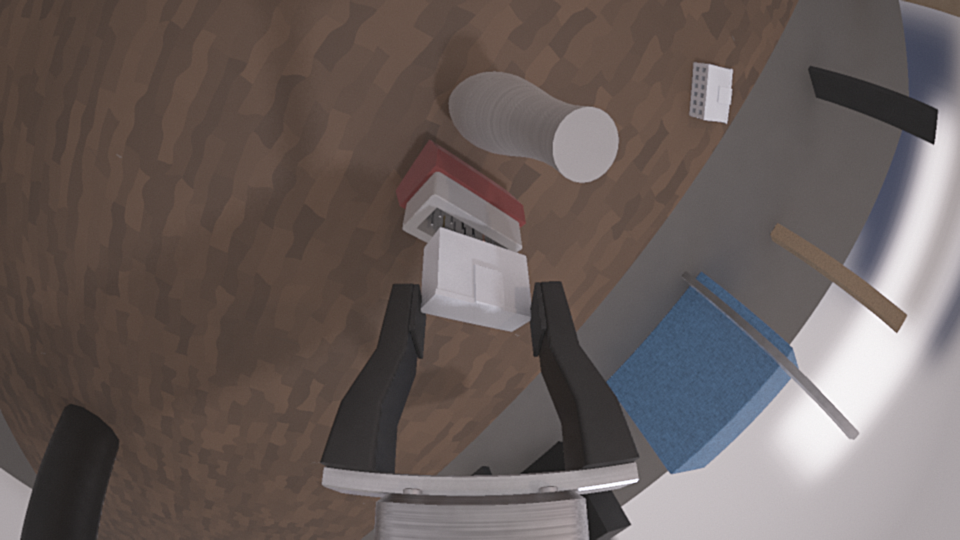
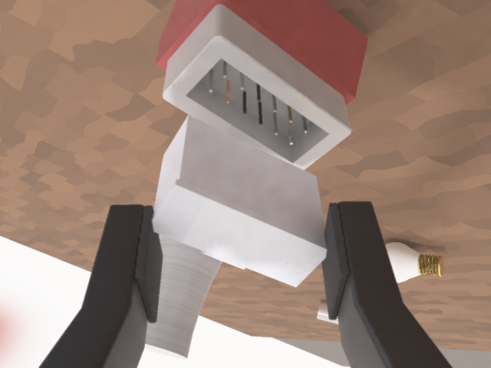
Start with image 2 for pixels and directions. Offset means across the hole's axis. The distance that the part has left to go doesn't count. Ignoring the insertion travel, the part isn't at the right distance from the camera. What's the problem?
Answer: It's too far from the camera.
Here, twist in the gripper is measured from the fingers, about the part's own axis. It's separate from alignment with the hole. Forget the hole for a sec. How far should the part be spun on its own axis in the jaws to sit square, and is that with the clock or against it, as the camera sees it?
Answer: 30.8 degrees against the clock
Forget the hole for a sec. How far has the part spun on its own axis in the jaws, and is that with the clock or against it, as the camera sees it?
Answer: 30.8 degrees with the clock
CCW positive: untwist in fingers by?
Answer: +30.8°
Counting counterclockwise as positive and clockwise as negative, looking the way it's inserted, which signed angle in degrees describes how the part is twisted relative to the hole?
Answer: 9.8°
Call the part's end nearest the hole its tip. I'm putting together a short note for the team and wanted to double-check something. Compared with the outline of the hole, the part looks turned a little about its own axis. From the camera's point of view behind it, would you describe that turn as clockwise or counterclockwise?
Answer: Counterclockwise
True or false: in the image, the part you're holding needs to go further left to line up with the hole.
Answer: False
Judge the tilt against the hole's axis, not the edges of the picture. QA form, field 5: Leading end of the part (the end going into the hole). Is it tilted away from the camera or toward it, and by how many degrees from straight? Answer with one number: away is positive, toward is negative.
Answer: 6.6°
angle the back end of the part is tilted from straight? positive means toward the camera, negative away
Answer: +6.6°
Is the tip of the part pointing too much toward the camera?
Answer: No
